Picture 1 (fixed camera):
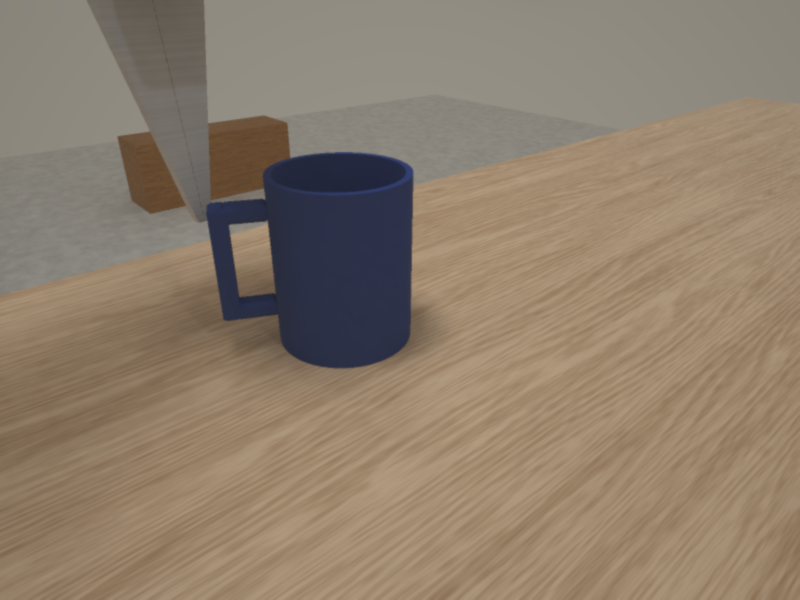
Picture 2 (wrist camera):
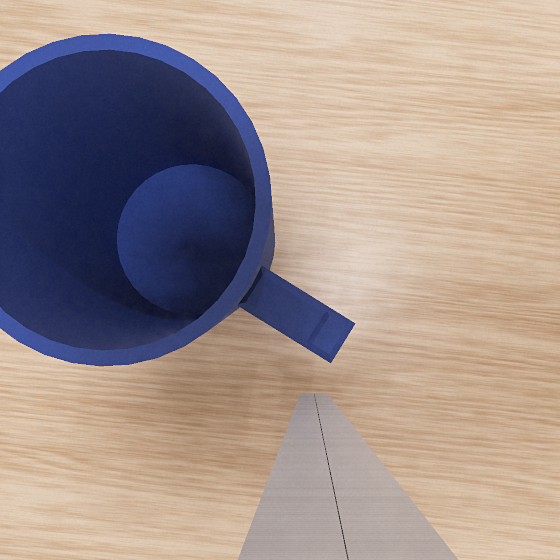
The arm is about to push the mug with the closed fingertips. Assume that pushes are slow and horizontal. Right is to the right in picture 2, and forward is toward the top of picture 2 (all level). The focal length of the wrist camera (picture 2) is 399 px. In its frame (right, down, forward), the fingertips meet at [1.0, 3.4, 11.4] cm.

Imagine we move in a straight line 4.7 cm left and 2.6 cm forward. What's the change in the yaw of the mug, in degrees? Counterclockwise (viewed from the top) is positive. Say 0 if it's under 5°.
-21

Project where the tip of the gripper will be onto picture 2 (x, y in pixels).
[147, 307]

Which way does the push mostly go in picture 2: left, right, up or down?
left
